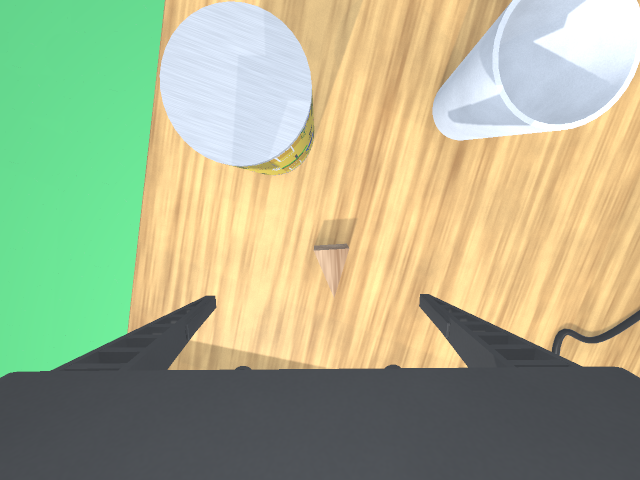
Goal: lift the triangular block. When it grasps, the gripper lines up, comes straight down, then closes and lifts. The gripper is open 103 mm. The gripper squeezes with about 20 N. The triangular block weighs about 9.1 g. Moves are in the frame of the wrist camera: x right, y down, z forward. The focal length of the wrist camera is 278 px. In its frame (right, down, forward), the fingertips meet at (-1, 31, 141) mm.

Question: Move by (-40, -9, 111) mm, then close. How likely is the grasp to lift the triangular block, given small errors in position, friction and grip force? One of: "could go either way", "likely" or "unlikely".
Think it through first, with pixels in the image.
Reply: Open fingertips: (217, 264) and (331, 264)
Their height above the table: 14 mm
Way in: a finger hits the triangular block at (333, 269).
Answer: unlikely

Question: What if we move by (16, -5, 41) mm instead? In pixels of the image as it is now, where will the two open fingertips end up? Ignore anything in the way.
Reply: (264, 280) and (421, 279)

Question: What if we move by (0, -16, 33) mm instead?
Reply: (236, 264) and (400, 263)

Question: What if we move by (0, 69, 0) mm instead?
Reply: (216, 437) and (419, 435)

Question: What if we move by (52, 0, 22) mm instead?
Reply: (319, 293) and (494, 292)

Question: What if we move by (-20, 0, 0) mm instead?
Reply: (176, 301) and (379, 300)

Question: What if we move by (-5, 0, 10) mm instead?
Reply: (213, 297) and (402, 296)

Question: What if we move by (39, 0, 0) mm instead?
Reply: (293, 301) and (496, 300)

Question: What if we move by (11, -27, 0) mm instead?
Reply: (237, 248) and (440, 247)
